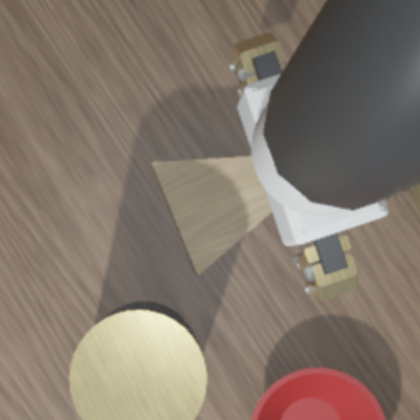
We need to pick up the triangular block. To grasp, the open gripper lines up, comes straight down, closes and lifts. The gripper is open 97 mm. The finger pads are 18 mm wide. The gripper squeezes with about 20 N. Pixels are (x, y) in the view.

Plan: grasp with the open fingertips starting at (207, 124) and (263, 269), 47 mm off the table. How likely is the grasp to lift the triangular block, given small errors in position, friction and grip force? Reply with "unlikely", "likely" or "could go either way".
unlikely
